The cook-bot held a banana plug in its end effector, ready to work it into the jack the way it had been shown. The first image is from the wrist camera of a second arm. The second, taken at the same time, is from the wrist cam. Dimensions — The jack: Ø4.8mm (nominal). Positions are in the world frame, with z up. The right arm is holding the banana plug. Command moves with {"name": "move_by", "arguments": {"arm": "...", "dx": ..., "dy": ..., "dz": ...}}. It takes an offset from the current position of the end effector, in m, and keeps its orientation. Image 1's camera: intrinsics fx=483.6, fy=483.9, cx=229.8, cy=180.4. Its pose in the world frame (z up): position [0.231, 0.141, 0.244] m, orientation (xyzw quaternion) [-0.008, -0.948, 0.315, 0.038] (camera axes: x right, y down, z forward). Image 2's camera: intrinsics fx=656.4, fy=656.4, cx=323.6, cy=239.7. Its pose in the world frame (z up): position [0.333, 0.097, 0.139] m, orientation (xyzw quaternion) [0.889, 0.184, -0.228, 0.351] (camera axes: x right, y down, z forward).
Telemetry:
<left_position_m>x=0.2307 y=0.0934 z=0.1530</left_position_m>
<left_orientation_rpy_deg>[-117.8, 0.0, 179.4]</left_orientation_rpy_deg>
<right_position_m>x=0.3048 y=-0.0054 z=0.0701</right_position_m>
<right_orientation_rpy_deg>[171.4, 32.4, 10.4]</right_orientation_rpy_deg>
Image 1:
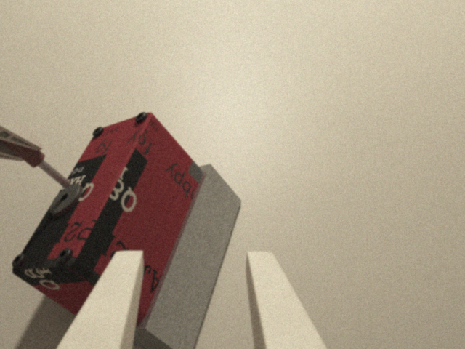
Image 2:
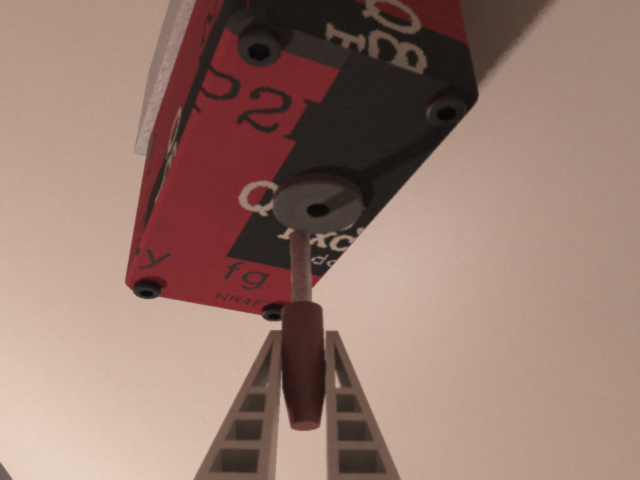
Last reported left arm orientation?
[-117.8, 0.0, 179.4]

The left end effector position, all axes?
x=0.2307 y=0.0934 z=0.1530
